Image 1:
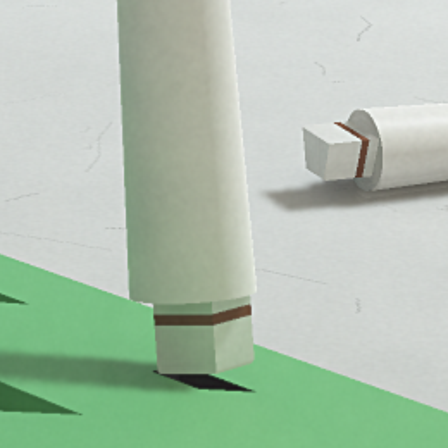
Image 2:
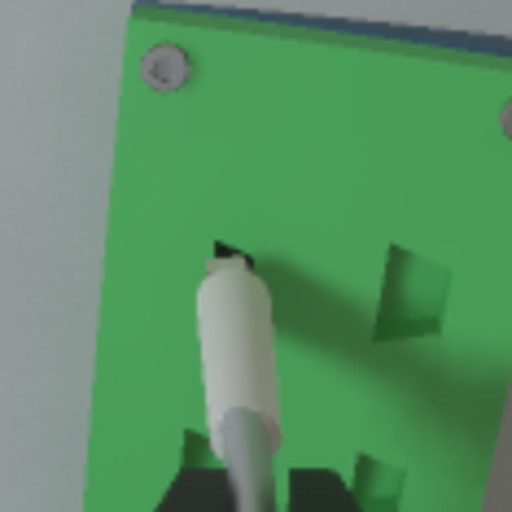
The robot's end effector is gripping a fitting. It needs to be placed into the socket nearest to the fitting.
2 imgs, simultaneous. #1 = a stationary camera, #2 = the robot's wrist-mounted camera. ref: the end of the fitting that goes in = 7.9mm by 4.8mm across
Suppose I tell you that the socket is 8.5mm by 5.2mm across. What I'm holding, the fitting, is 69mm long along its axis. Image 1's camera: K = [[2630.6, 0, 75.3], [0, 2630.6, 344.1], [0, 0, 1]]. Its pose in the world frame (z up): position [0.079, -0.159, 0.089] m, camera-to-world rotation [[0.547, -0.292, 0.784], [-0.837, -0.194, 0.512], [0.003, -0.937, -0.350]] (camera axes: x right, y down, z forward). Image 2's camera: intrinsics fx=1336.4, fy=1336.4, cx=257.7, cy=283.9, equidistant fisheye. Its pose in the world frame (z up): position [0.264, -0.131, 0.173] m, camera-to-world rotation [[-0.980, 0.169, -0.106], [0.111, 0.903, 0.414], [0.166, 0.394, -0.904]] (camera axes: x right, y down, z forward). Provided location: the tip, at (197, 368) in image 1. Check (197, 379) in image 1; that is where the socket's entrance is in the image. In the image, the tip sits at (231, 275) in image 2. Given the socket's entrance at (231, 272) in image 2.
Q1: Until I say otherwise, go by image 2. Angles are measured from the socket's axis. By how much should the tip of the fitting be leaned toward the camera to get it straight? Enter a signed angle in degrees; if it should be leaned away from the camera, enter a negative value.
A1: -11°

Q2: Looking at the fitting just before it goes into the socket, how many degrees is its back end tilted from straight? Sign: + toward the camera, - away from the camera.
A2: -11°

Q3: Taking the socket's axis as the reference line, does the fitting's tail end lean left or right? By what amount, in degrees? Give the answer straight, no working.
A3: 9 degrees right

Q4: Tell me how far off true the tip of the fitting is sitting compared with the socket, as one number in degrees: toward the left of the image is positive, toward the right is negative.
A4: 9°

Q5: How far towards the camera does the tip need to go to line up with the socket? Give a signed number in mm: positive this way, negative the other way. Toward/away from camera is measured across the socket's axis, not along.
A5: 0.1

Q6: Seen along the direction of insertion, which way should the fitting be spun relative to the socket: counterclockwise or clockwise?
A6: It should be spun clockwise.

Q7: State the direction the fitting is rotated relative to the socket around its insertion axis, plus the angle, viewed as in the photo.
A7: counterclockwise, 23°
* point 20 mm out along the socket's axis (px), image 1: (241, 132)
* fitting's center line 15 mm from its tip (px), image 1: (185, 181)
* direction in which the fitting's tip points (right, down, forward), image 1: [0.07, 0.98, 0.17]
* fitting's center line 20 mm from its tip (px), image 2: (239, 369)
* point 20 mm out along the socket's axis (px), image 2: (219, 334)
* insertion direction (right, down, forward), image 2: [0.05, -0.37, 0.93]
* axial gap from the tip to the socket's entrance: 0.8 mm
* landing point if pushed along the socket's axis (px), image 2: (231, 273)
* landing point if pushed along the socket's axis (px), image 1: (196, 378)
